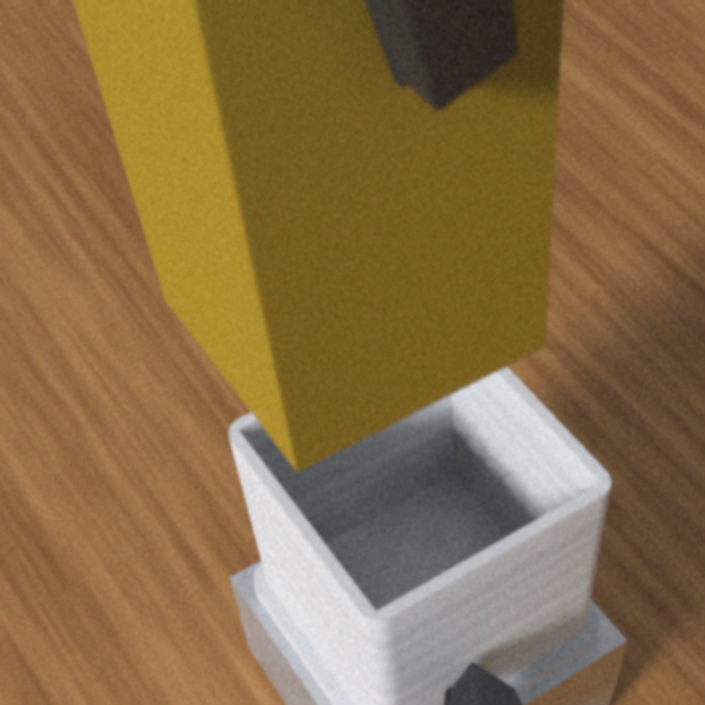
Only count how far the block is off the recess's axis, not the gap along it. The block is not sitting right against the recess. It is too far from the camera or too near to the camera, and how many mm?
Too near to the camera, by 3 mm.
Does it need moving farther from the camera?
Yes.
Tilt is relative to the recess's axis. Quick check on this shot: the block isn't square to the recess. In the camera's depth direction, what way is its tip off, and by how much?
Toward the camera, 2°
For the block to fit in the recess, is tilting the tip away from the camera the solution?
Yes
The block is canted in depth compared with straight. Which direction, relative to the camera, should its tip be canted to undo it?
Away from the camera
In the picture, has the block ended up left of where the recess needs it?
Yes
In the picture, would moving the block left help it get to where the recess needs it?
No
